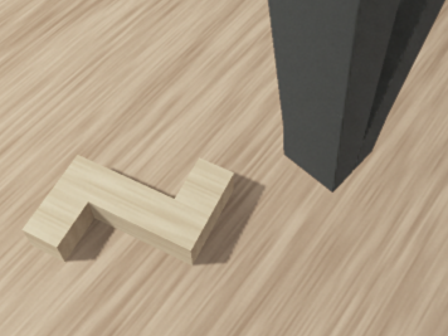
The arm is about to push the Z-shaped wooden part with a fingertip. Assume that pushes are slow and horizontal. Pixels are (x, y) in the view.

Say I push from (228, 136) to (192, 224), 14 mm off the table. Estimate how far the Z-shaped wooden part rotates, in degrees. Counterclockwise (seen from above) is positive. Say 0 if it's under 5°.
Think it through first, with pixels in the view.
In the view, it goes mostly down.
The center of mass is at (133, 208).
The push's line passes right of the center of mass.
Pushing down, right of the center of mass, turns it clockwise.
Answer: -34
